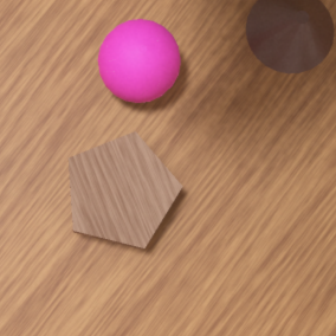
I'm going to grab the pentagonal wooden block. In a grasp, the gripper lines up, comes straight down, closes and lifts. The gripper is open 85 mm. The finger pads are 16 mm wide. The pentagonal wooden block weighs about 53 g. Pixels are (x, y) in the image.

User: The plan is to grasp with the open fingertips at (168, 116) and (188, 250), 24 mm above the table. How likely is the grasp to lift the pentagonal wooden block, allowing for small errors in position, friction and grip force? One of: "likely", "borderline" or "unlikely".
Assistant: unlikely
